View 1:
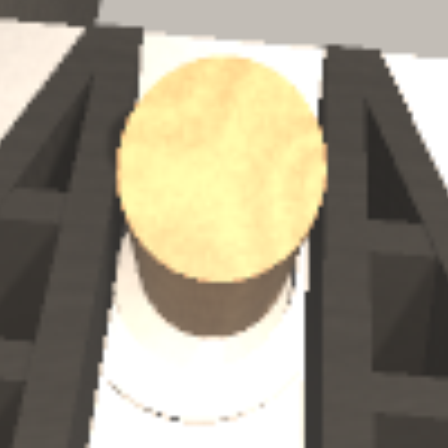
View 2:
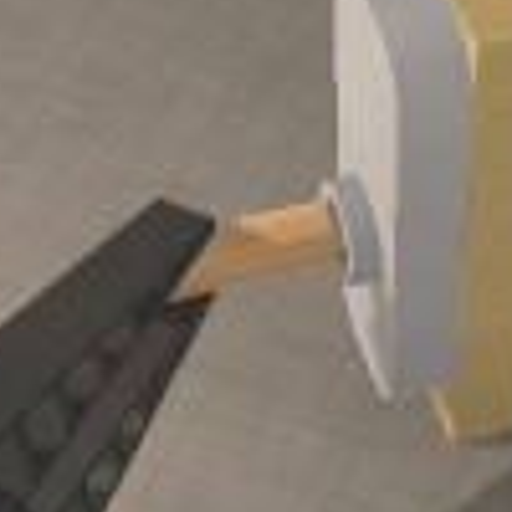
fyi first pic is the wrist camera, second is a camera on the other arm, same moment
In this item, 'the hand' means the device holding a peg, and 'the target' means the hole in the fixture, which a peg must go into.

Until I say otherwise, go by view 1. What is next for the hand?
It's lined up and straight, so guide it straight in.
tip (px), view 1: (214, 250)
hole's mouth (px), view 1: (203, 262)
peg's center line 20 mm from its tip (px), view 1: (217, 215)
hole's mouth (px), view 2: (336, 234)
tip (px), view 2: (327, 230)
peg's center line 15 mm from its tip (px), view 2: (252, 248)
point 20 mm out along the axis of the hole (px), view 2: (237, 257)
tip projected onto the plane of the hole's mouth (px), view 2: (335, 229)
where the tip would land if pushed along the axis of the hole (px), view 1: (214, 252)
